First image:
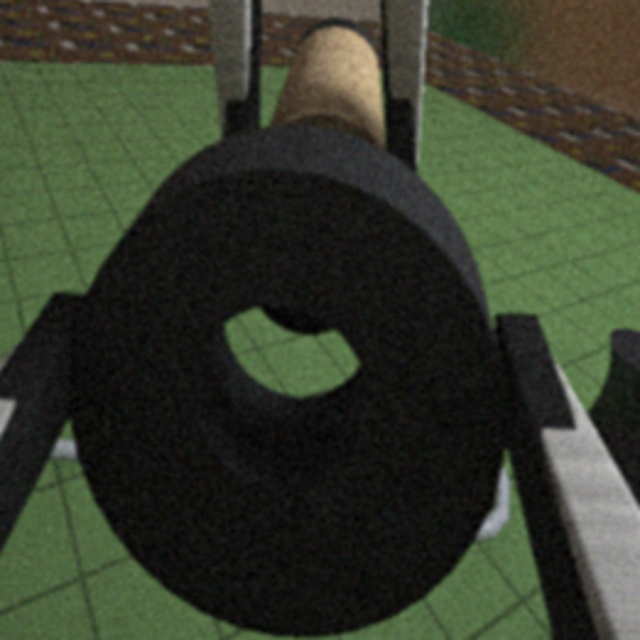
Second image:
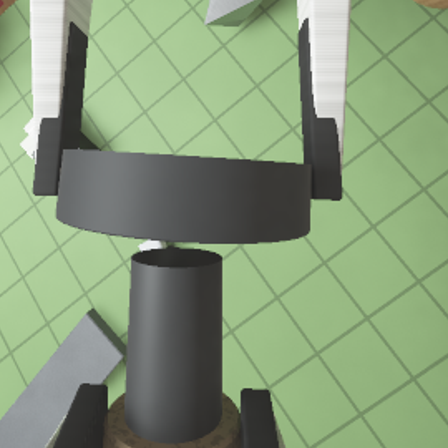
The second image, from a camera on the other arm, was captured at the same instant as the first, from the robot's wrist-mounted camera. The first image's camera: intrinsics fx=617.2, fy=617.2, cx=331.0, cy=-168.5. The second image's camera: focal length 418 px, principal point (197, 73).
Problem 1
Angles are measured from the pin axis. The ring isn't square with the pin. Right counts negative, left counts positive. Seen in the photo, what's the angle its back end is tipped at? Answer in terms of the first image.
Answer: 3°
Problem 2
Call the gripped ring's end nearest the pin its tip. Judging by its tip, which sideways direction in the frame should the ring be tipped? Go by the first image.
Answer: Left
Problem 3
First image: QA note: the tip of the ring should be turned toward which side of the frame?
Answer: Left
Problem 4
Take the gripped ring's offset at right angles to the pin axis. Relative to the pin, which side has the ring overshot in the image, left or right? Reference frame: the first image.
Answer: Left
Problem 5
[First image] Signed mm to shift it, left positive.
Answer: -1 mm
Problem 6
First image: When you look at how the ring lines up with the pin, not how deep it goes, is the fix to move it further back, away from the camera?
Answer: No
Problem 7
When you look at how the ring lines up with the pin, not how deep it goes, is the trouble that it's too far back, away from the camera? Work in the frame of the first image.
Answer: Yes
